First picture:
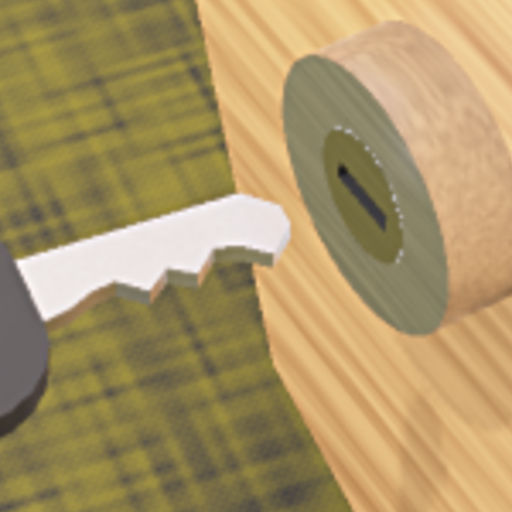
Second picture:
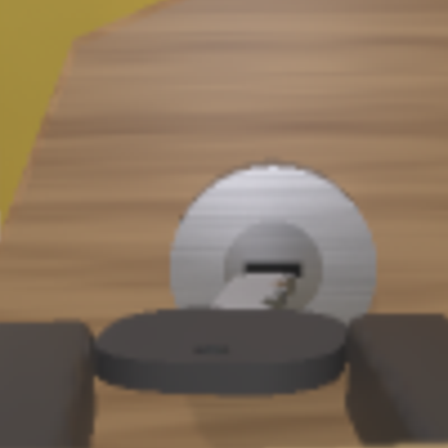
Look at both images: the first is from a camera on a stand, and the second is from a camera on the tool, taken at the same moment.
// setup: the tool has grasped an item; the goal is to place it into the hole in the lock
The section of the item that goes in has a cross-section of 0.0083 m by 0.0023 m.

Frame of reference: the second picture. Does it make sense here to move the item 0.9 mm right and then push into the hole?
Not yet. Tilt the item's rear end 8° right, pivoting on its leading end. Then make that move, and slide it straight in.
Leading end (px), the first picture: (284, 222)
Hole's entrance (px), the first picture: (362, 196)
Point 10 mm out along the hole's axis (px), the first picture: (275, 235)
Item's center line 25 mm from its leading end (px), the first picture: (42, 296)
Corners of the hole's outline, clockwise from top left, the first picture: (339, 159), (387, 216), (385, 233), (338, 176)
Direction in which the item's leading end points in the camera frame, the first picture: [0.93, -0.27, 0.25]
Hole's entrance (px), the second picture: (273, 270)
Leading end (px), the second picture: (267, 280)
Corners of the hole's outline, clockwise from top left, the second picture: (243, 261), (303, 261), (303, 278), (243, 279)
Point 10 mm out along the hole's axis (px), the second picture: (275, 283)
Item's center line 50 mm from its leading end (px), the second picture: (207, 371)
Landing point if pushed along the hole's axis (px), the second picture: (266, 269)
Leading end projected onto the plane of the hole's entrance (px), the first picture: (357, 189)

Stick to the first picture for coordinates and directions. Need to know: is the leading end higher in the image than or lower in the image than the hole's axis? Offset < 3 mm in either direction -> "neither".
neither

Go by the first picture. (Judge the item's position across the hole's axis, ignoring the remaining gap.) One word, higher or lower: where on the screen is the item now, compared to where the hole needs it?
higher

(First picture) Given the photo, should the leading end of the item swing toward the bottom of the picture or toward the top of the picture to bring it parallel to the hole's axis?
Up

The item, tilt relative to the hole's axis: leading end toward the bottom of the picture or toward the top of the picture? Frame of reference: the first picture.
Down
